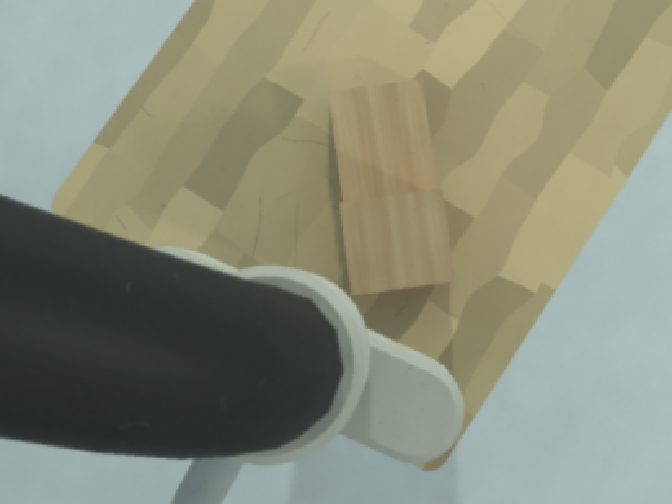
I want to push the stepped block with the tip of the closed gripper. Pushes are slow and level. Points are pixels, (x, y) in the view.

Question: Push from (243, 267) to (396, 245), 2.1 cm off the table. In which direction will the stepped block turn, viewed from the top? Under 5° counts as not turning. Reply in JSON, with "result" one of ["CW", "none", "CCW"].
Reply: {"result": "CCW"}
